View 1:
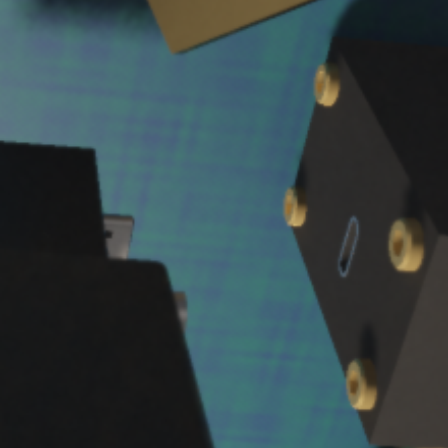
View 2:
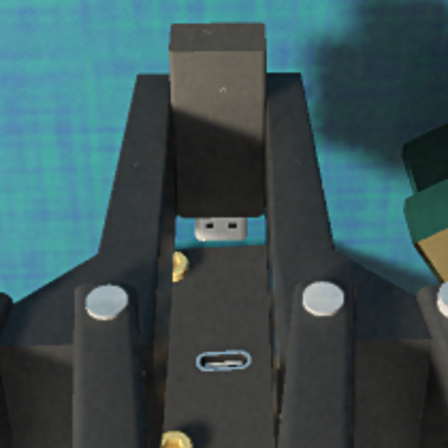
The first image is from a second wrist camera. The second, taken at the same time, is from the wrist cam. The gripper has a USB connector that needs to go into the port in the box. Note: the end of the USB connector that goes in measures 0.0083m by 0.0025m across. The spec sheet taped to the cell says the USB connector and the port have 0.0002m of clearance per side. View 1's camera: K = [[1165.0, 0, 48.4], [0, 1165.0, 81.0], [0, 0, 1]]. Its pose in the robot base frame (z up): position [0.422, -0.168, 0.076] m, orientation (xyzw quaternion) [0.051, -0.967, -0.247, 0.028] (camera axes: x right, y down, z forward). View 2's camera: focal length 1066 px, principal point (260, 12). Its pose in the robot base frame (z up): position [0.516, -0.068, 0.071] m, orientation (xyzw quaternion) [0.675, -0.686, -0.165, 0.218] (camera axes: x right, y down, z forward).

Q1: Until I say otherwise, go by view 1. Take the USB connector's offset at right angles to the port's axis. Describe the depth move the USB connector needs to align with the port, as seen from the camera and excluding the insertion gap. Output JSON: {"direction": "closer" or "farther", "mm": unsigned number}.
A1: {"direction": "farther", "mm": 2.0}
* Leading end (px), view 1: (129, 240)
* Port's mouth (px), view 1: (348, 246)
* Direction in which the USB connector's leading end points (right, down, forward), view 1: [0.99, 0.09, 0.08]
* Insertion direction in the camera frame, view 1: [0.99, 0.09, 0.08]
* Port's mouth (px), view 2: (223, 360)
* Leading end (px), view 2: (221, 235)
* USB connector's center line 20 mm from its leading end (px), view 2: (219, 137)
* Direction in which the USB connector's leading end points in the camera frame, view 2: [-0.01, 0.85, 0.52]
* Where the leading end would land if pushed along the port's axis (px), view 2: (224, 371)
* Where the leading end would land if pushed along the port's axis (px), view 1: (353, 257)
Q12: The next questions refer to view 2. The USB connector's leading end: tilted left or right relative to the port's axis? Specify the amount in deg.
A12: 0 degrees
